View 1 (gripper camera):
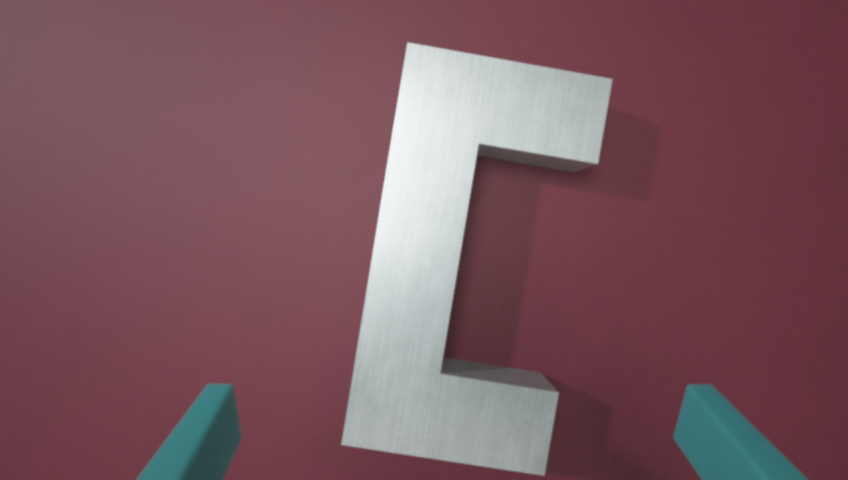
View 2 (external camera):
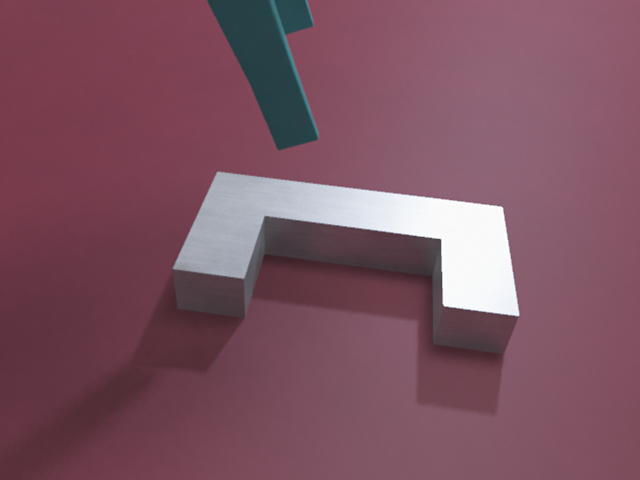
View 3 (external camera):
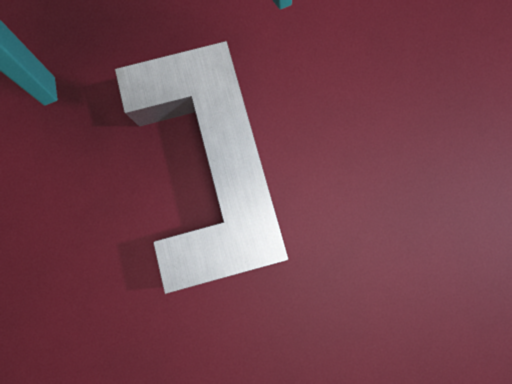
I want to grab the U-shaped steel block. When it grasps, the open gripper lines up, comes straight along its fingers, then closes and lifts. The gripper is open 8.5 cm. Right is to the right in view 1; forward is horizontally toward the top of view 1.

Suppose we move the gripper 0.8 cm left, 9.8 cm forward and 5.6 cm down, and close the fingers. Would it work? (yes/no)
no
